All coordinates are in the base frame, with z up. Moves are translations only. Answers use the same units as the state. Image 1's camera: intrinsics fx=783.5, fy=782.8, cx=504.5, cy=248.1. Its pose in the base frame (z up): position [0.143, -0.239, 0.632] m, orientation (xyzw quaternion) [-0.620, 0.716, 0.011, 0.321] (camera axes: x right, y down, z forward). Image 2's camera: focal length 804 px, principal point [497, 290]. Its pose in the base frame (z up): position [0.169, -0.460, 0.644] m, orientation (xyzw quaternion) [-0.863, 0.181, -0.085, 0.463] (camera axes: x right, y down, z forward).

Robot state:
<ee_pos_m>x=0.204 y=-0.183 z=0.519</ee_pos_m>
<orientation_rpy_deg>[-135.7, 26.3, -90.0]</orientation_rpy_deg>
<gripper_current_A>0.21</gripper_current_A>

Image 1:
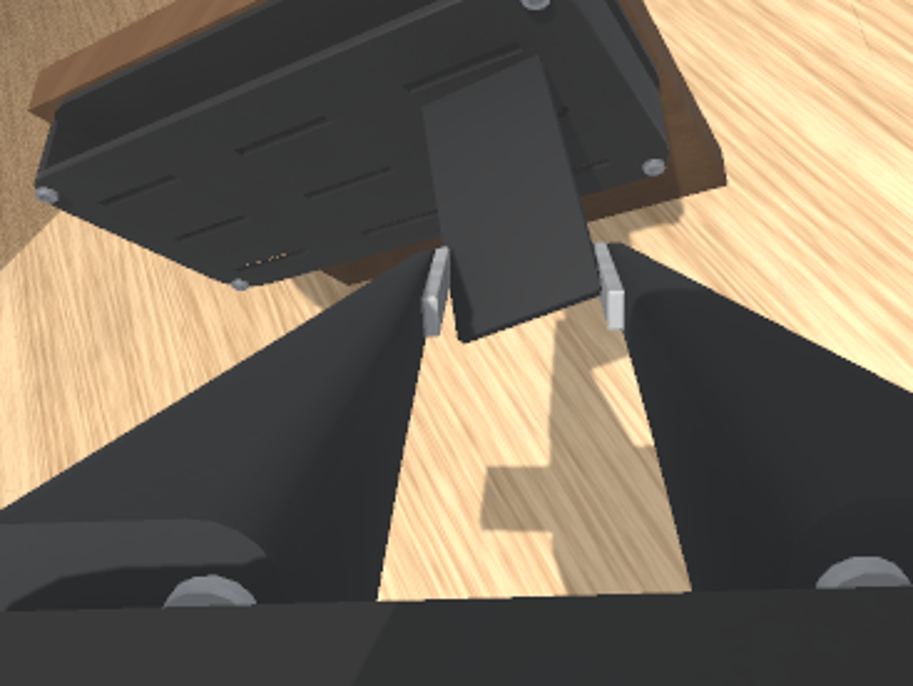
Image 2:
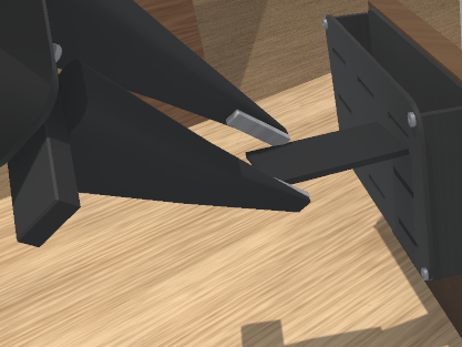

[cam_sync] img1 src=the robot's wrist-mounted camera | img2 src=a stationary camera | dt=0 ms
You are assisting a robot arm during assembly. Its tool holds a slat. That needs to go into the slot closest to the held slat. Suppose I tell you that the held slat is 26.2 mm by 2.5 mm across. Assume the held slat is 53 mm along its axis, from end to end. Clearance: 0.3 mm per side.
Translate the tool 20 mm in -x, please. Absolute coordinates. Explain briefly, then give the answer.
Now at x=0.204 y=-0.183 z=0.519
Move by x=-0.020 y=0.000 z=0.000
x: 0.204 - 0.020 = 0.184
y: -0.183 + 0.000 = -0.183
z: 0.519 + 0.000 = 0.519
=> x=0.184 y=-0.183 z=0.519
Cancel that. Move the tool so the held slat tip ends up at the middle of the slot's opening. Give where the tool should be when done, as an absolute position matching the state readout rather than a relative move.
x=0.207 y=-0.180 z=0.522
